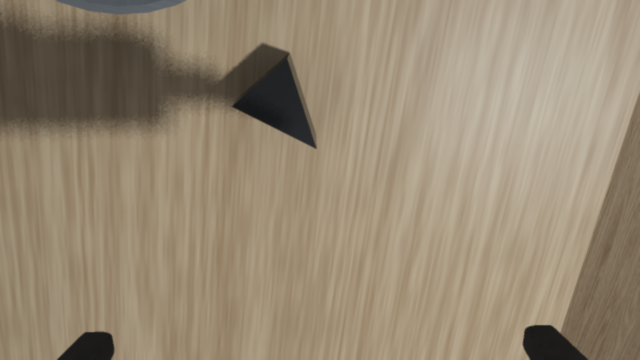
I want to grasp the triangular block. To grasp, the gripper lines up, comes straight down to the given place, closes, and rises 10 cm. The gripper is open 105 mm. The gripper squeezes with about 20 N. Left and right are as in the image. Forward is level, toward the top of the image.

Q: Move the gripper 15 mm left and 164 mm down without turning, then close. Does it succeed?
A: No.

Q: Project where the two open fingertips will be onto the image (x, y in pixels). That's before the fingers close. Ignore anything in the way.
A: [195, 154] and [383, 151]

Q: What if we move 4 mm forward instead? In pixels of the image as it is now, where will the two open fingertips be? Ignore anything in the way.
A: [111, 328] and [525, 322]
